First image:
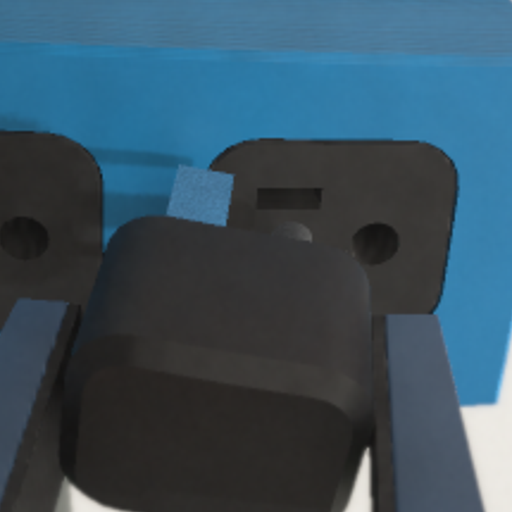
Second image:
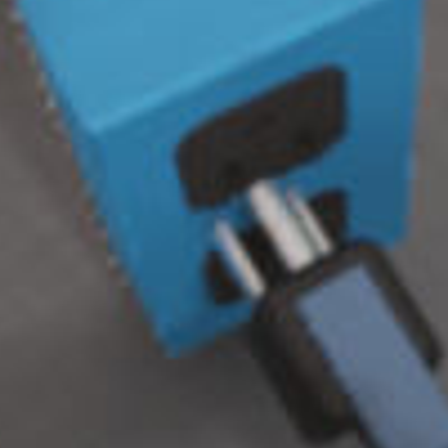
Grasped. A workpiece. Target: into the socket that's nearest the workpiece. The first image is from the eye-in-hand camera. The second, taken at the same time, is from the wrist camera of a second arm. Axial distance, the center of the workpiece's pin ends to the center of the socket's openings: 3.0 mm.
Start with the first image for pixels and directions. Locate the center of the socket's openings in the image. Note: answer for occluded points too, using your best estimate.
[327, 244]

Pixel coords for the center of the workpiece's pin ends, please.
[241, 227]

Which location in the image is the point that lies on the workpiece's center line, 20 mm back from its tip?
[226, 333]

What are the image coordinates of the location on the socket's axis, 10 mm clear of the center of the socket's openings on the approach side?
[340, 290]

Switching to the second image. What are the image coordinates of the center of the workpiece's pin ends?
[254, 199]

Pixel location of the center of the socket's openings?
[264, 142]

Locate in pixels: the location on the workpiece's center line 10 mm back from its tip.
[285, 252]

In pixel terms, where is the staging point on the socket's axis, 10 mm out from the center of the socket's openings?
[294, 194]

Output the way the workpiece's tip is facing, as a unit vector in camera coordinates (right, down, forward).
[-0.51, -0.83, 0.22]

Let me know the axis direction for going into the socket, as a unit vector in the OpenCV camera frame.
[-0.48, -0.79, 0.37]

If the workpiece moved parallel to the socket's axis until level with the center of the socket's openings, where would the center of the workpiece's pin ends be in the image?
[245, 184]

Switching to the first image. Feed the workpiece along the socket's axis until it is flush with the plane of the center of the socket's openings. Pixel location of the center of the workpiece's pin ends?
[239, 215]

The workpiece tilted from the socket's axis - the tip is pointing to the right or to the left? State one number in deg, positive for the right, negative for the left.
+9

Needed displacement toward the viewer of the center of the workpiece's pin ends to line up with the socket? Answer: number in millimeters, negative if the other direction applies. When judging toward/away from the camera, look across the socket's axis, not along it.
-6.6

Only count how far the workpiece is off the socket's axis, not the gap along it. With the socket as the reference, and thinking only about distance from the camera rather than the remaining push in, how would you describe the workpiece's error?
Closer to the camera than the target

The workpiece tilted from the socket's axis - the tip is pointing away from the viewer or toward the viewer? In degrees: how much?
0°

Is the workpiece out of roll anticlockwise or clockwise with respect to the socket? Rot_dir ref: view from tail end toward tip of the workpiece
Clockwise

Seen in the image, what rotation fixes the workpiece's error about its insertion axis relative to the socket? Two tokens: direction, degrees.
anticlockwise 6

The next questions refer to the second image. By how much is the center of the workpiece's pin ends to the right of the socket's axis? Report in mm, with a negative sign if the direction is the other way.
-5.8

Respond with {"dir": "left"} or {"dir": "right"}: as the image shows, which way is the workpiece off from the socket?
{"dir": "left"}

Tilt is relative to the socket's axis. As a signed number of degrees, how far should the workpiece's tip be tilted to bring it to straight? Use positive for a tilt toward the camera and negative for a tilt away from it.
-9°

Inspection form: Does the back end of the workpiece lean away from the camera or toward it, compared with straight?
The back end leans 9° away from the camera.
